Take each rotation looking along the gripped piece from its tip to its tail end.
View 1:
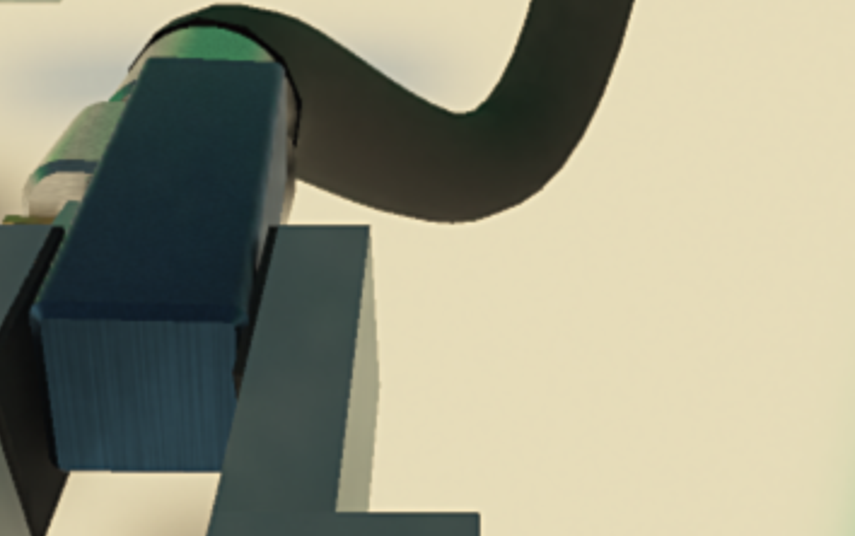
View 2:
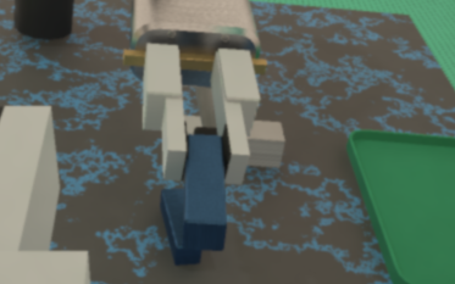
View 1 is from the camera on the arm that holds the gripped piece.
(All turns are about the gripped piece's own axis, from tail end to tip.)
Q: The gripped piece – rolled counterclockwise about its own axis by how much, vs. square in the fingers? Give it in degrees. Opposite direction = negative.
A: 4
